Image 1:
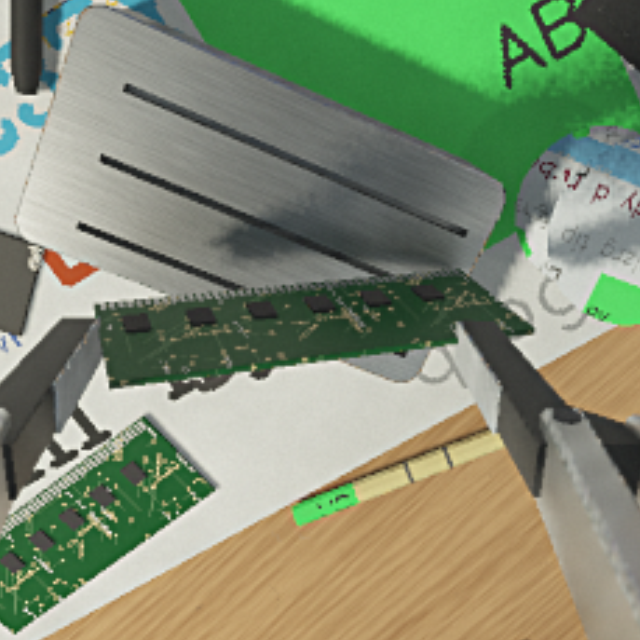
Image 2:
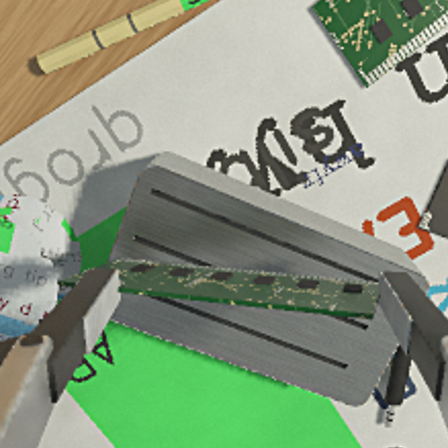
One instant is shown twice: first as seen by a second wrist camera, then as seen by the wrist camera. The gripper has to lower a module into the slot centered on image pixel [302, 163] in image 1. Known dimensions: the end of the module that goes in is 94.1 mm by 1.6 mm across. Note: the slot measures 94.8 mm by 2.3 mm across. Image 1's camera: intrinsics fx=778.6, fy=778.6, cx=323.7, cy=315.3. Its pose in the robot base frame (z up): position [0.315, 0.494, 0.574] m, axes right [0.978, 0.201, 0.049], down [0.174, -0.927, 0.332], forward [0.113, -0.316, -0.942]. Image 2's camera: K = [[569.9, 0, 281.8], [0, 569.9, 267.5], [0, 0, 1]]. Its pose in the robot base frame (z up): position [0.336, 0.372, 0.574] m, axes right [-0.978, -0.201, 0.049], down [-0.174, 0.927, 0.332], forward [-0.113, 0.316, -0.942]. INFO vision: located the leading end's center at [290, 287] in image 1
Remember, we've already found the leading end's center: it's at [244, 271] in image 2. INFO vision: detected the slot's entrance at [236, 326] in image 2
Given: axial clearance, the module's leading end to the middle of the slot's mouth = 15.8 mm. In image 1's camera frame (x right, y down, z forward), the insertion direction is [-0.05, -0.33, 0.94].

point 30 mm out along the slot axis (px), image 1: [305, 184]
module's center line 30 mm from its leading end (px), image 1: [331, 342]
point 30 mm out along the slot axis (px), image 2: [234, 364]
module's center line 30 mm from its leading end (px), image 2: [213, 293]
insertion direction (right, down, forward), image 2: [-0.05, -0.33, 0.94]
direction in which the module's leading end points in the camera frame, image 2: [0.24, -0.21, 0.95]
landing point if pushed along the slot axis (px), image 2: [244, 257]
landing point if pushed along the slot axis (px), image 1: [289, 269]
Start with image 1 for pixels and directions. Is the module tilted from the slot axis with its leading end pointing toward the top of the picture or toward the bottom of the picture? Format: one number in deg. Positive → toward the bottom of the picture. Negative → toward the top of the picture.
-7
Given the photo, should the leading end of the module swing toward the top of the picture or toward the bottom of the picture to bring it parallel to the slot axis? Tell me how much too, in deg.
down, 7°
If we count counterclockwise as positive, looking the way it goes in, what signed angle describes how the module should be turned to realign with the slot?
-22°
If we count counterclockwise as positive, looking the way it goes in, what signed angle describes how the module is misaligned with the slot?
22°
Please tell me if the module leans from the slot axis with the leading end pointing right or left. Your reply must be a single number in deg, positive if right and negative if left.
-17
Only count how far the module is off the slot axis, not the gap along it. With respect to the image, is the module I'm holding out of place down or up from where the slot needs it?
down
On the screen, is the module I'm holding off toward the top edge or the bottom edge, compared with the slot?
bottom
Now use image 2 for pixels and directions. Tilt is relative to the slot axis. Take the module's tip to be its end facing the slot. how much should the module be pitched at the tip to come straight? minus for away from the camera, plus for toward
+6°
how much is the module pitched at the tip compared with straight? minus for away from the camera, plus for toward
-6°
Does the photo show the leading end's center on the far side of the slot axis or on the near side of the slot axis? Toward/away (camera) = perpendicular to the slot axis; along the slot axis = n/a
near side
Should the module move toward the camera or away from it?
away
